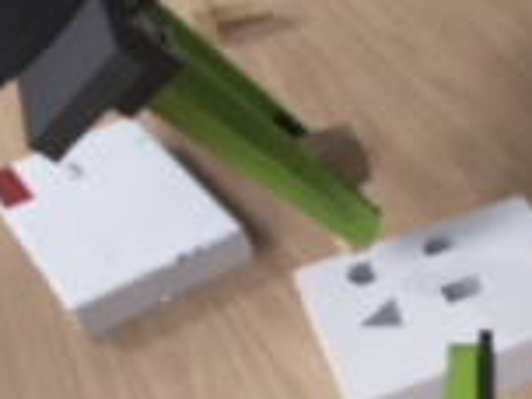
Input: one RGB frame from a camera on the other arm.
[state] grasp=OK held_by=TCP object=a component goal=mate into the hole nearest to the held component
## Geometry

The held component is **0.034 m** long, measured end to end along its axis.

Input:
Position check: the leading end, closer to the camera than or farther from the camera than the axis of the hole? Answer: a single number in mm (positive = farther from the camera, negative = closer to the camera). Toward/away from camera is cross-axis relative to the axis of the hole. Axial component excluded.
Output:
0.0

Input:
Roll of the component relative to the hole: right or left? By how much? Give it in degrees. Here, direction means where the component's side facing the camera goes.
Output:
Unclear from this view: probably between 17° left and 18° right. I'd look again from closer, or from another side.

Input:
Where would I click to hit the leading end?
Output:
(356, 244)

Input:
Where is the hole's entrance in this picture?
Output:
(365, 272)

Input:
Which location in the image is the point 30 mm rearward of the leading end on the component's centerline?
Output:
(330, 154)

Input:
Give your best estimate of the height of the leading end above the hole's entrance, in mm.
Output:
10.7 mm

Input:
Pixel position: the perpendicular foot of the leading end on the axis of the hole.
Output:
(356, 244)

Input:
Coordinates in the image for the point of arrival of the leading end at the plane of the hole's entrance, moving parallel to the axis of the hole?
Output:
(365, 272)
